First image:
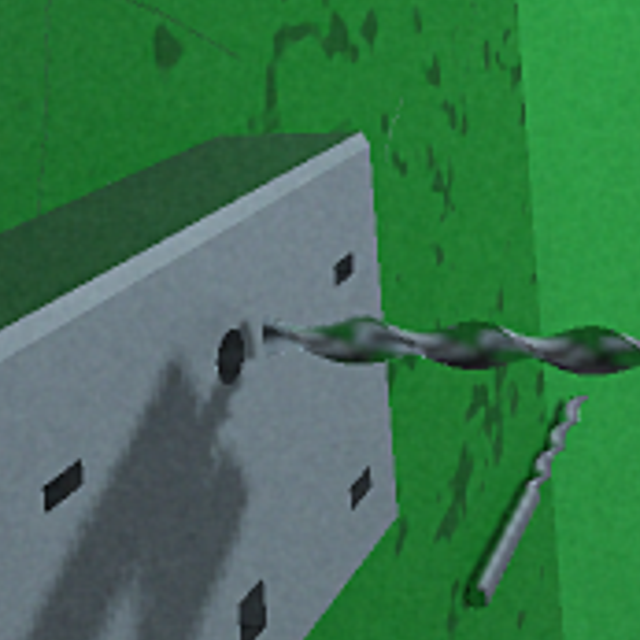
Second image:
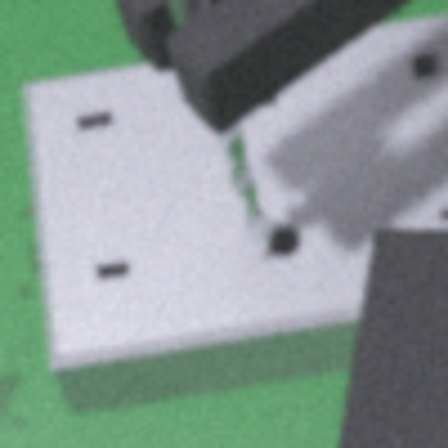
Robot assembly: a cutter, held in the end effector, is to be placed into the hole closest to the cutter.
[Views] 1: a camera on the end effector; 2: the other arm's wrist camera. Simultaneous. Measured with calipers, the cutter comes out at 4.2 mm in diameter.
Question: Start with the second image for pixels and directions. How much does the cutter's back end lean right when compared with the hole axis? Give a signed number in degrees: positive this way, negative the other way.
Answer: -2

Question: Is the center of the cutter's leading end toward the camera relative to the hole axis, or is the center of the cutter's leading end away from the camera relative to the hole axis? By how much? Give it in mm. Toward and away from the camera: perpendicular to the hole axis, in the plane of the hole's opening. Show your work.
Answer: The second image: leading end at (258, 244), hole at (284, 241)
The first image: leading end at (267, 335), hole at (231, 356)
Let g be the gap along the axis, d the offset away from the second image's camera, and s the offset to the right in the second image
s ≈ -3.4 mm
In the second image it looks 0.4 mm out along the axis: 0.44 g + 0.9 d + 0.01 s = 0.4
In the first image it looks 2.9 mm out along the axis: 0.88 g + 0.19 d - 0.43 s = 2.9
Solving: g = 1.7 mm, d = -0.4 mm
Final answer: Toward, 0.4 mm

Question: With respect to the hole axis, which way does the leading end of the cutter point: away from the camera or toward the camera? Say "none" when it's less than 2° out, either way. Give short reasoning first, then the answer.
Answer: If it were straight, the cutter would be seen about 26° from end-on
It's seen about 31° from end-on
Its back end leans 31 - 26 = 5° away from the camera, so its leading end points toward the camera
Final answer: Toward
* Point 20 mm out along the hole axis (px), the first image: (454, 355)
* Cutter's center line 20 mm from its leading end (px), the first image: (489, 346)
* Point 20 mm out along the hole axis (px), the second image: (270, 171)
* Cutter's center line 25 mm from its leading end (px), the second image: (229, 143)
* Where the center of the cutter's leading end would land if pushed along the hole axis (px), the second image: (259, 249)
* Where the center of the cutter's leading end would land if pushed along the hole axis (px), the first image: (249, 335)
